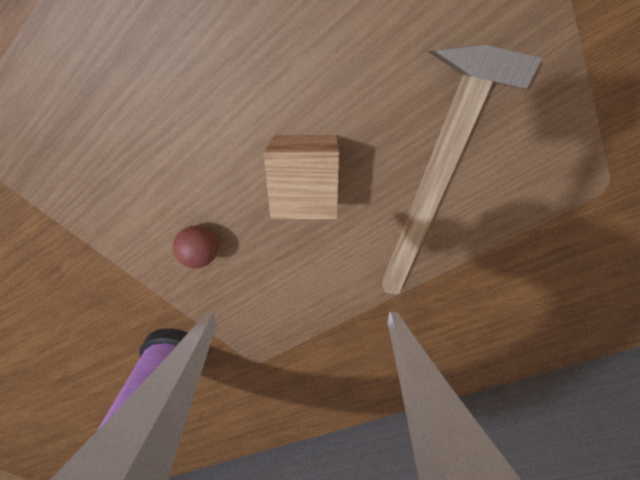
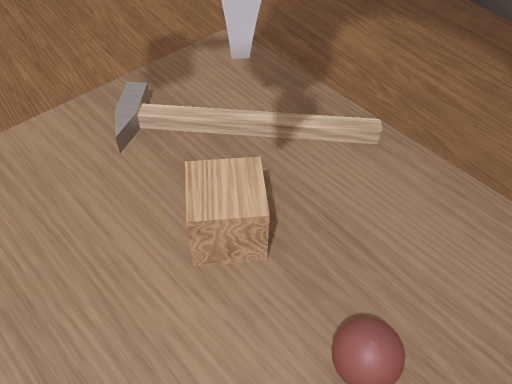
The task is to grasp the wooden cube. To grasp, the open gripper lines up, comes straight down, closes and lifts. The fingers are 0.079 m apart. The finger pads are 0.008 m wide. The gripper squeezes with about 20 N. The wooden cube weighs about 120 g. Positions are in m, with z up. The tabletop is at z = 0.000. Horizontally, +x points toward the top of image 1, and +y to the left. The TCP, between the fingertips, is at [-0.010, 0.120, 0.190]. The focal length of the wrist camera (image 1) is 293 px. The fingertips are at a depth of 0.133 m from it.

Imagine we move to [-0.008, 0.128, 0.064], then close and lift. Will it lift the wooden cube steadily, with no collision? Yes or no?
No

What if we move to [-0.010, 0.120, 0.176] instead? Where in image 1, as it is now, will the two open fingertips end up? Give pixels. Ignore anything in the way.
[224, 296] and [383, 295]

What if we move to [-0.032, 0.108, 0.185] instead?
[250, 341] and [405, 340]

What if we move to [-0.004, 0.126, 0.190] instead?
[199, 307] and [376, 307]

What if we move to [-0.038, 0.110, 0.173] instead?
[250, 329] and [393, 329]

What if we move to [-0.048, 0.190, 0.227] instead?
[38, 446] and [225, 446]

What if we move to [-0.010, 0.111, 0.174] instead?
[241, 294] and [399, 293]

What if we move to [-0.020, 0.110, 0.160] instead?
[251, 289] and [392, 288]

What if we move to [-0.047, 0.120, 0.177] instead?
[234, 346] and [374, 346]
